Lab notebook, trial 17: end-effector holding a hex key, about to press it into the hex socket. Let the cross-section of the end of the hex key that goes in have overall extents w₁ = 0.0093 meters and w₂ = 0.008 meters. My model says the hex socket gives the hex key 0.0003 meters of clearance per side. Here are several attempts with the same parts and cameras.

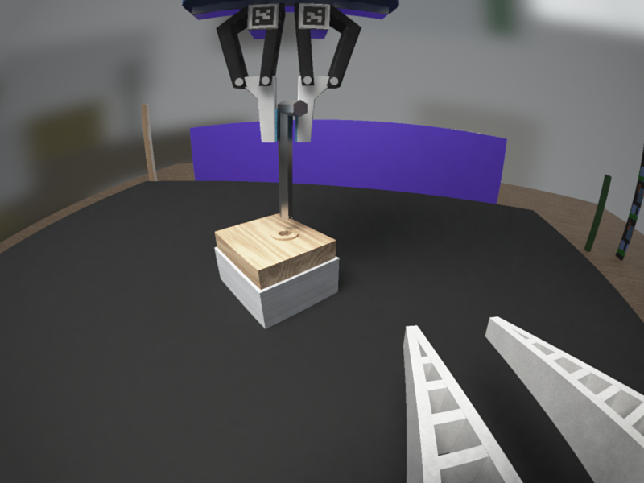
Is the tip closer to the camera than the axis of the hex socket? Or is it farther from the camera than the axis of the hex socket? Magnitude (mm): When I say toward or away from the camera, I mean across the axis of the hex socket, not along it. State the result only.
Farther, 5.4 mm

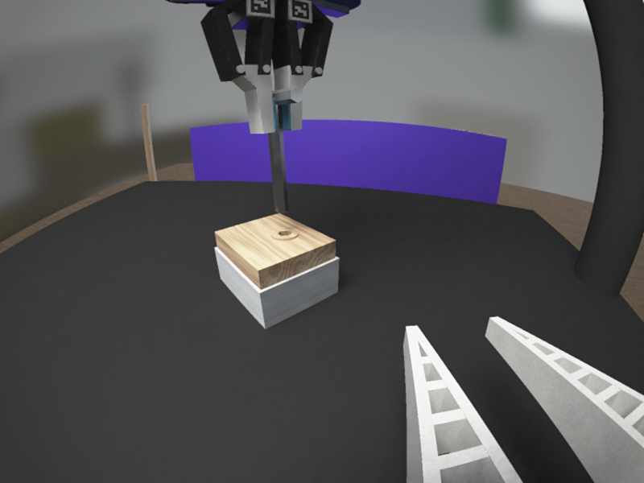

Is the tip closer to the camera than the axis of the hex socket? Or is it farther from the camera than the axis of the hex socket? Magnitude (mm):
Farther, 1.9 mm

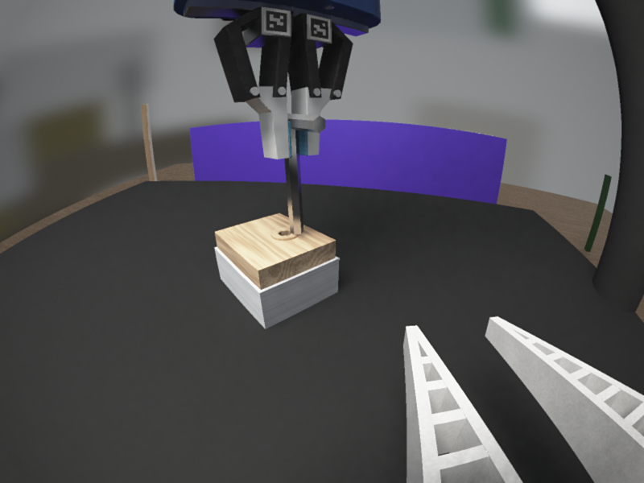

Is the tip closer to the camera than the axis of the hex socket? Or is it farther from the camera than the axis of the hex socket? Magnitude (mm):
Closer, 1.9 mm

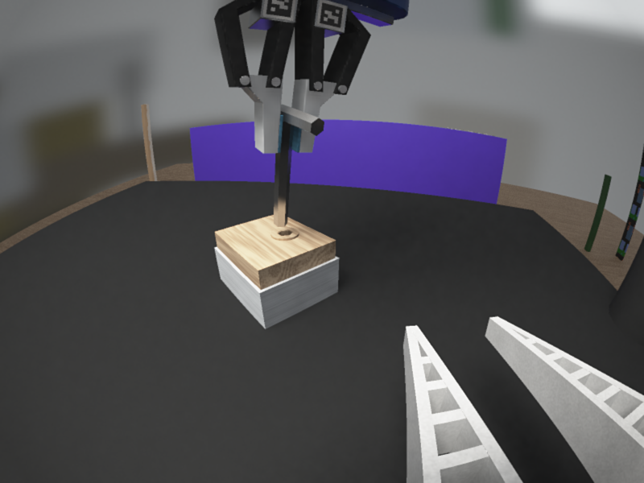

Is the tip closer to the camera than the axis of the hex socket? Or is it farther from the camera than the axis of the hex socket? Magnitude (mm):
Closer, 1.7 mm

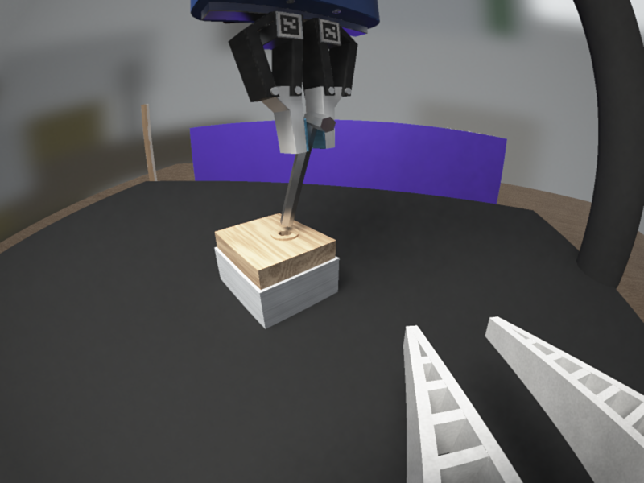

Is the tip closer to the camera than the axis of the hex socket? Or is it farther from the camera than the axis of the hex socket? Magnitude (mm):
Farther, 5.9 mm

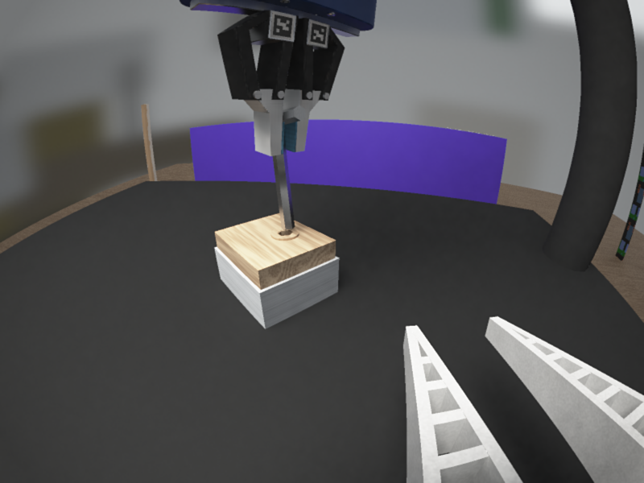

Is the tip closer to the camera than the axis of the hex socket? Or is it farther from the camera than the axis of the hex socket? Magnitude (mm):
Farther, 1.6 mm

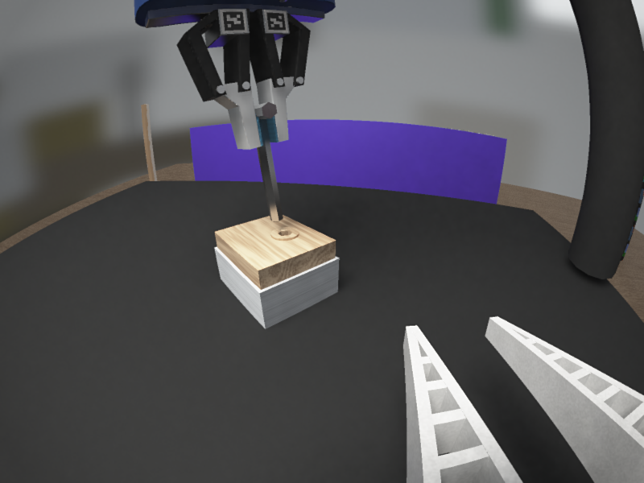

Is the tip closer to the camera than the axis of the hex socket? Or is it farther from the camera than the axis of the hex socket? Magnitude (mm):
Farther, 6.3 mm

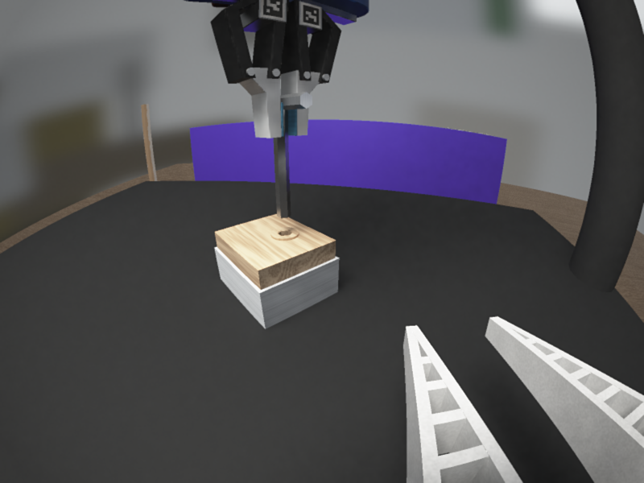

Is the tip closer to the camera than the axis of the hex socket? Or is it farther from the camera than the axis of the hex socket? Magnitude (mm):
0.0 mm
